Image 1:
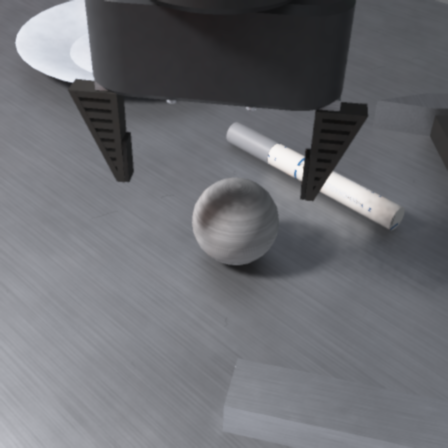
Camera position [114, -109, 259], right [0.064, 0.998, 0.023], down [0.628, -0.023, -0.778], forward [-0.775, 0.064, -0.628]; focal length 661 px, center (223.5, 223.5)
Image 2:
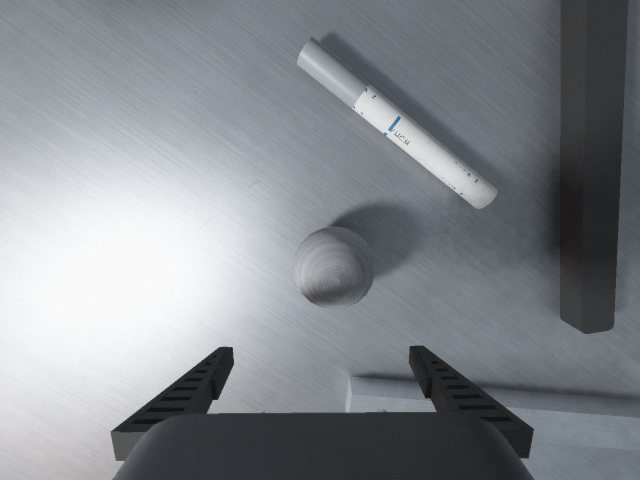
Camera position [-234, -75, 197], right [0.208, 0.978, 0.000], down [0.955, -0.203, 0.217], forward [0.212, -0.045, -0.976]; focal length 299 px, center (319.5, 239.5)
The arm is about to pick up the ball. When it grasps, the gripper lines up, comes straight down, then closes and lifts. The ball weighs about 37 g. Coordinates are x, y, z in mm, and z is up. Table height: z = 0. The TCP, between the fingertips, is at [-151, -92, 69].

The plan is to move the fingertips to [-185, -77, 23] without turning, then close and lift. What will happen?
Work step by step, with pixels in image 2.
Open fingertips: [263, 255] and [402, 254]
Their height above the table: 23 mm
Way in: clear.
The fingers overlap it by 26 mm from their tips.
Width at the pads: 48 mm
Once gripped, the pads press on it about 10° from head-on.
Weight: about 37 g
Center of mass: [334, 267], 7 mm horizontally from the middle of where it's gripped
The pads can hold that.
Answer: It's held firmly, and lifts cleanly.
